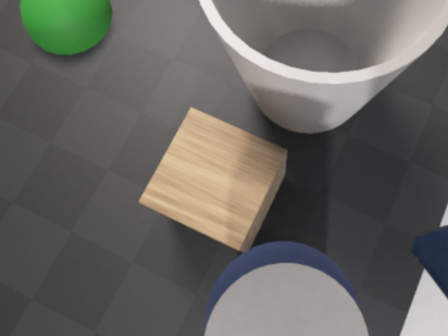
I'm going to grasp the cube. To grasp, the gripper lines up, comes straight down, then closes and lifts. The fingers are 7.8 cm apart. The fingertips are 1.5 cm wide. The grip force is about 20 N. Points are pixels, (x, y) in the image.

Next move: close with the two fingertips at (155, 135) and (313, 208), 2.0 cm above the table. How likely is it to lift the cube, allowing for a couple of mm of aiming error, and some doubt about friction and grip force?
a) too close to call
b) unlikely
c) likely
c
